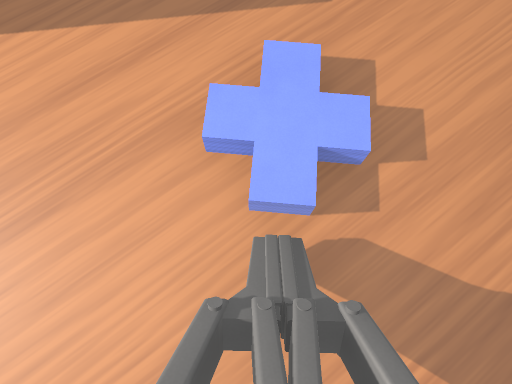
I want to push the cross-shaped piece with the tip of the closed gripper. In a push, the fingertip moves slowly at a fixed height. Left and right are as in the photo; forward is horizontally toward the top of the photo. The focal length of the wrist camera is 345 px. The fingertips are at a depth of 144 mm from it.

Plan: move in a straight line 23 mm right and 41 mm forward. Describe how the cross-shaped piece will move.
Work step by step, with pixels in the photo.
The push goes from [276, 251] to [326, 162].
In the photo, it goes mostly up.
The center of mass is at [286, 124].
The push's line passes right of the center of mass.
Pushing up, right of the center of mass, turns it counterclockwise.
Answer: It slides, and turns counterclockwise by about 20° (seen from above).
